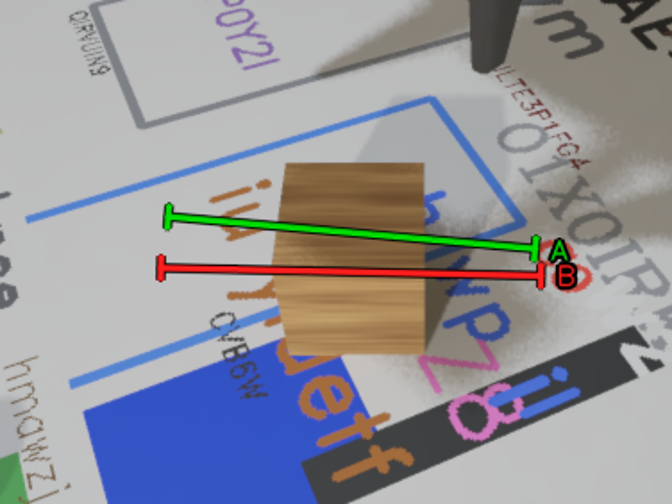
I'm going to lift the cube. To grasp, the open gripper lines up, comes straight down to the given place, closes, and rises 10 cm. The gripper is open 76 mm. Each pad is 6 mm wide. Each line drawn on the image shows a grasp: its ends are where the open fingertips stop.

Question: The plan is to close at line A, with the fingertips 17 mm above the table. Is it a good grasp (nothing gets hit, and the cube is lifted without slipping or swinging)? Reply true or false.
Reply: true
